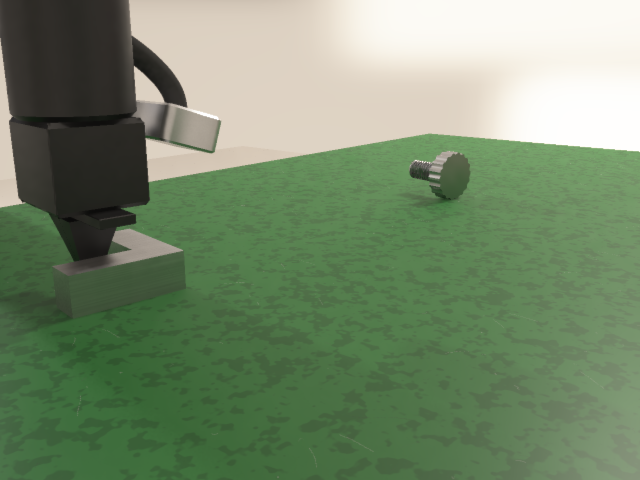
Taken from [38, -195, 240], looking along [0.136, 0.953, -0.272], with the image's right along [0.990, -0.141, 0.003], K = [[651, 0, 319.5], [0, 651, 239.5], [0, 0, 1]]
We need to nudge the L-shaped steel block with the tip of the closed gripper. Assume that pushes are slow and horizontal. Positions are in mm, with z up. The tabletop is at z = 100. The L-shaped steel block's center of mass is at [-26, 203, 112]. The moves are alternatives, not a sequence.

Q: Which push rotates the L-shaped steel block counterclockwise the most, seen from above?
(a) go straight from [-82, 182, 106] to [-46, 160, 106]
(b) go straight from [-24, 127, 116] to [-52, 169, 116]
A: (a)

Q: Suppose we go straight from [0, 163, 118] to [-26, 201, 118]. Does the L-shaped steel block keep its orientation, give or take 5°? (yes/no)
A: yes

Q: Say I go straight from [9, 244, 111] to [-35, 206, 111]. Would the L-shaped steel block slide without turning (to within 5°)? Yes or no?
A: No

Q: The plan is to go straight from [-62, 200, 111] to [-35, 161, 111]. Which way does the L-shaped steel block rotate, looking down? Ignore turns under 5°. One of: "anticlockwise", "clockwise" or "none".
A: anticlockwise

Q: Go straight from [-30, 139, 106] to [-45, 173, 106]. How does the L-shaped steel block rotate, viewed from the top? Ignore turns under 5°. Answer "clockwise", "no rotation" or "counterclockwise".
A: clockwise

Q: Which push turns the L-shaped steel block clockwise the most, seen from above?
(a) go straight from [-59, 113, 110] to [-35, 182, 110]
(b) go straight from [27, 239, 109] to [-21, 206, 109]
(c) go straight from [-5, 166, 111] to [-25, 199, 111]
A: (a)

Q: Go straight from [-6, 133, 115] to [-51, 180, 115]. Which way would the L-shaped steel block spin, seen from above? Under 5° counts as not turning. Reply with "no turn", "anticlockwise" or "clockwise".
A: clockwise
